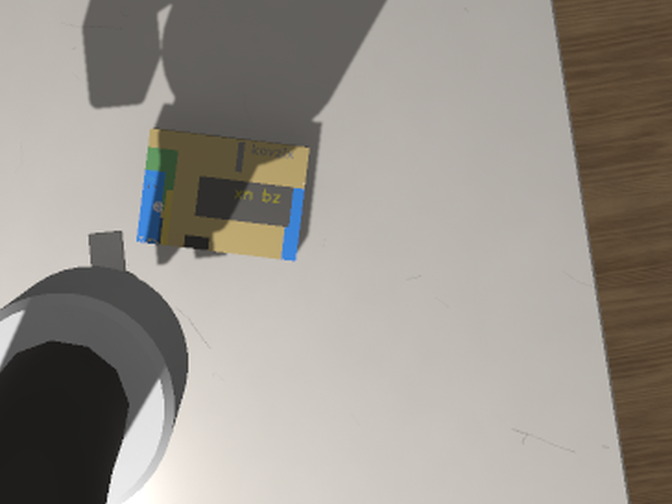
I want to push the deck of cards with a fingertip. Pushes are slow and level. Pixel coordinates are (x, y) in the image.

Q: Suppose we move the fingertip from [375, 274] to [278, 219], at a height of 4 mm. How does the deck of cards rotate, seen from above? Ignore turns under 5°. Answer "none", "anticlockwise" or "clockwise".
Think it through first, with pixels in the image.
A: In the image, it goes mostly left.
The center of mass is at [223, 193].
The push's line passes through the center of mass.
Pushing left, through the center of mass, slides it with almost no turn.
Answer: none
